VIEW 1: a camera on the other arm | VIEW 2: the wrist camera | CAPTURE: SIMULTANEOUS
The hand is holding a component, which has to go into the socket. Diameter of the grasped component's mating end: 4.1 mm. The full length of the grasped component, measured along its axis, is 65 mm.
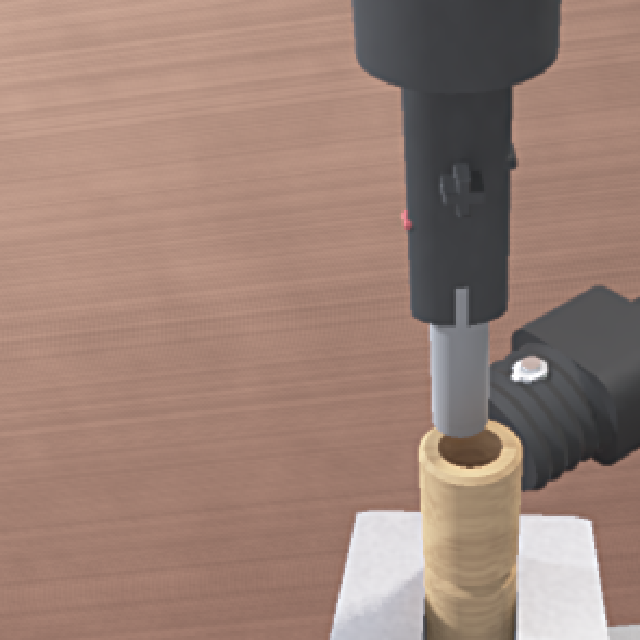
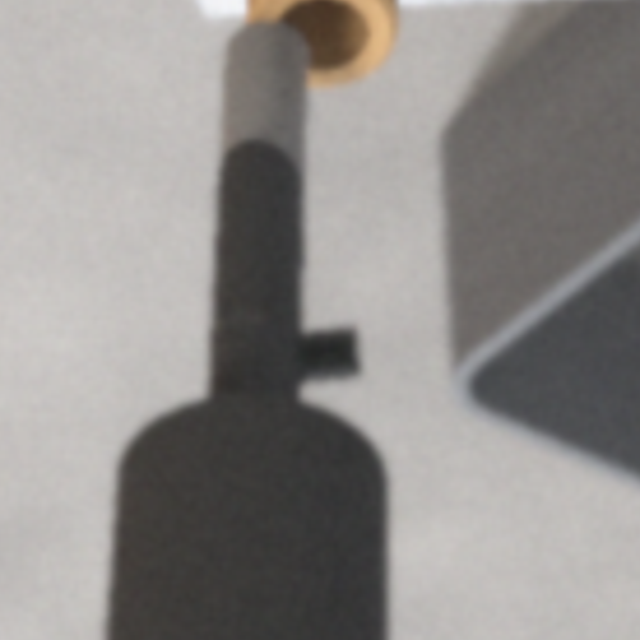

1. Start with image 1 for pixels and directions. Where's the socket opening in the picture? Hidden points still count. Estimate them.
(470, 446)
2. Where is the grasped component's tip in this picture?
(460, 420)
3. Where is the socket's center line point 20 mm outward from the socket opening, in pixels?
(469, 193)
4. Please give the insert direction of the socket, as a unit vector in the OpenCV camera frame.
[0.02, 0.72, 0.69]
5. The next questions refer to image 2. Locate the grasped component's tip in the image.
(266, 51)
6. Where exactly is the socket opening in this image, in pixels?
(321, 34)
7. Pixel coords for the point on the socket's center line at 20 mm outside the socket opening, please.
(317, 338)
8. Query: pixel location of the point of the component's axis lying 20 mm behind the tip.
(256, 355)
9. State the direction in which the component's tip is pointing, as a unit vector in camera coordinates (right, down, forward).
[0.05, -0.82, 0.57]
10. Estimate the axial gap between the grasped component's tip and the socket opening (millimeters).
0.2
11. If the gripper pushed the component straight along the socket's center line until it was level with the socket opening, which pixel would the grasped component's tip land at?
(266, 49)
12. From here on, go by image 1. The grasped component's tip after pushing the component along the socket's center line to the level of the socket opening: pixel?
(460, 422)
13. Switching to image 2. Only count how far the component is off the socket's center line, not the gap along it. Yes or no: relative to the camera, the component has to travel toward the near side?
Yes
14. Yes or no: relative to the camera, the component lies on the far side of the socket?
Yes
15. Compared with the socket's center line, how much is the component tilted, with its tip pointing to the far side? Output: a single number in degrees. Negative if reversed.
0
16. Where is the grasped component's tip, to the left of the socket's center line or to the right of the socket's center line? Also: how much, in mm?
2.7 mm left
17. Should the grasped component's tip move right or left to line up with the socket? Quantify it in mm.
2.7 mm right
